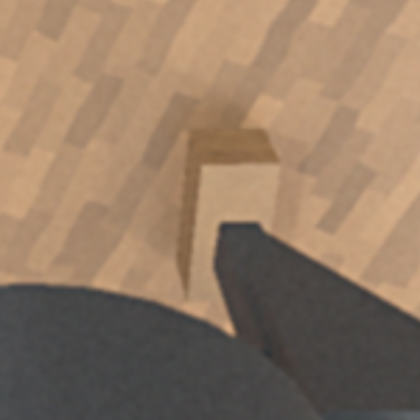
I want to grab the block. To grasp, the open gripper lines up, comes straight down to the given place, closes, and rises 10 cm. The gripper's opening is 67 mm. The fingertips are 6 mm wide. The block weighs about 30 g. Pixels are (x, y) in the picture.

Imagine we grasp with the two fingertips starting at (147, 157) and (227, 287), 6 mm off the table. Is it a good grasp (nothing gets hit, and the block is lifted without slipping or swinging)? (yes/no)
no
